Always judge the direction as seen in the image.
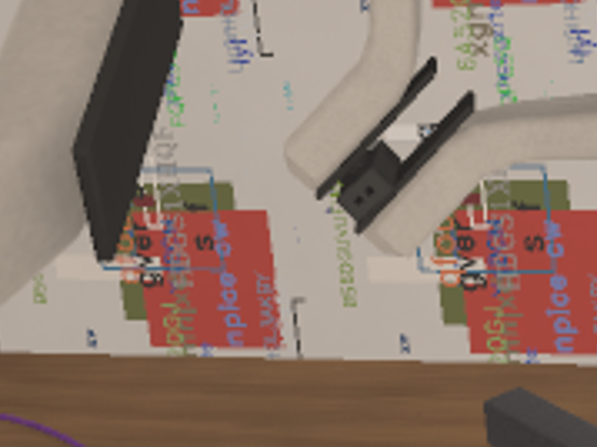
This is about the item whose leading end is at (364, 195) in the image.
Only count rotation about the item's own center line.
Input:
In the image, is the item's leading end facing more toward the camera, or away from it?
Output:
Toward
